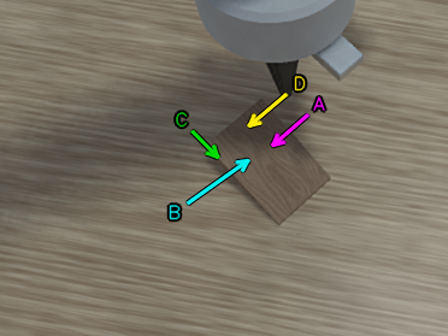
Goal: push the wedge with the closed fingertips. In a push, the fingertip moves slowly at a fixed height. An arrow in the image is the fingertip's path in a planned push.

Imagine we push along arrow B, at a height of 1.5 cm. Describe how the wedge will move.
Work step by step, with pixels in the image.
The push goes from (188, 202) to (247, 160).
In the image, it goes mostly right.
The center of mass is at (262, 155). Projected to the push's height, it's at (260, 151).
The push's line passes through the center of mass.
Pushing right, through the center of mass, slides it with almost no turn.
Answer: It slides along with almost no turn.
